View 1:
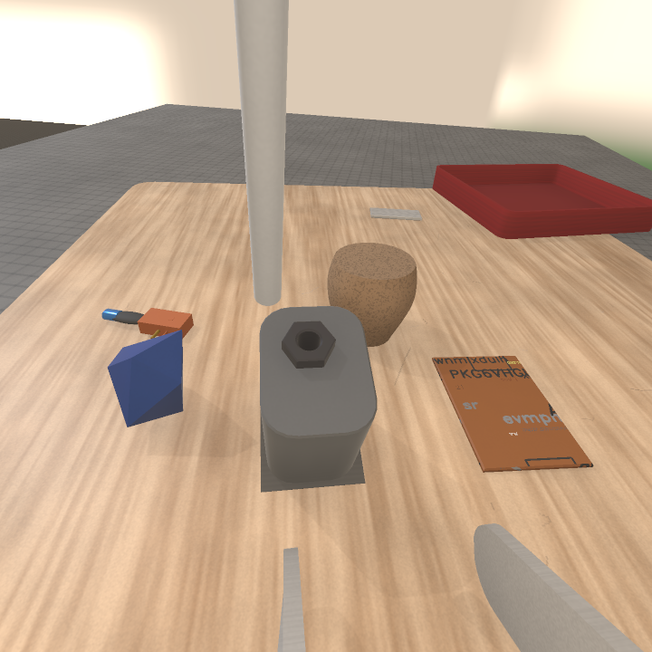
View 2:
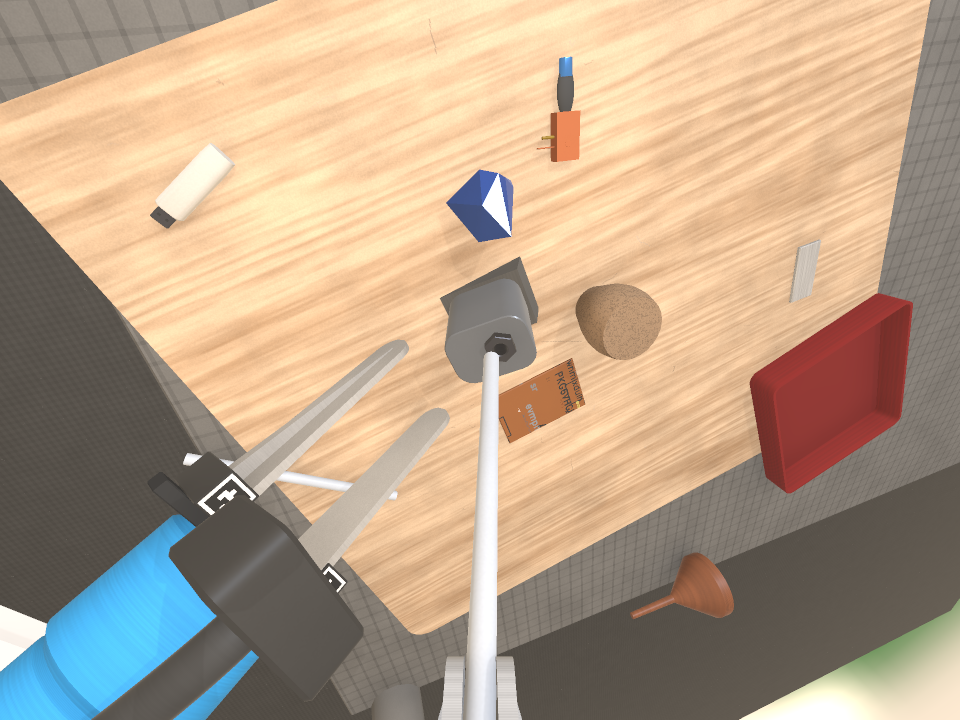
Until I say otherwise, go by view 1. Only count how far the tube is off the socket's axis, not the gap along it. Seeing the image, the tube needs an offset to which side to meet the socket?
The right
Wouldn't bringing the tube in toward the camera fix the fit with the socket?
No
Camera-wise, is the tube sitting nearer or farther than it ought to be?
nearer
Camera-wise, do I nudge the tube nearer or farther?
farther
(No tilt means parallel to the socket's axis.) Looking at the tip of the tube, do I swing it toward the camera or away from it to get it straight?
Toward
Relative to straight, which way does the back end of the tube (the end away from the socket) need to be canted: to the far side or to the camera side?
Far side
